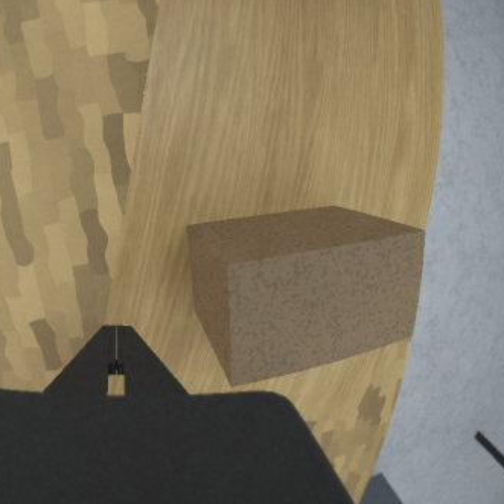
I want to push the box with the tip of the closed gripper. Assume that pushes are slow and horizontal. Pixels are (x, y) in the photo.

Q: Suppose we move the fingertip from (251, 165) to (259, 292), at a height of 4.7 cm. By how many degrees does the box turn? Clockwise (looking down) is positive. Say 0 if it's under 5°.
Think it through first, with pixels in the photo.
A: In the photo, it goes mostly down.
The center of mass is at (298, 277).
The push's line passes left of the center of mass.
Pushing down, left of the center of mass, turns it counterclockwise.
Answer: -21
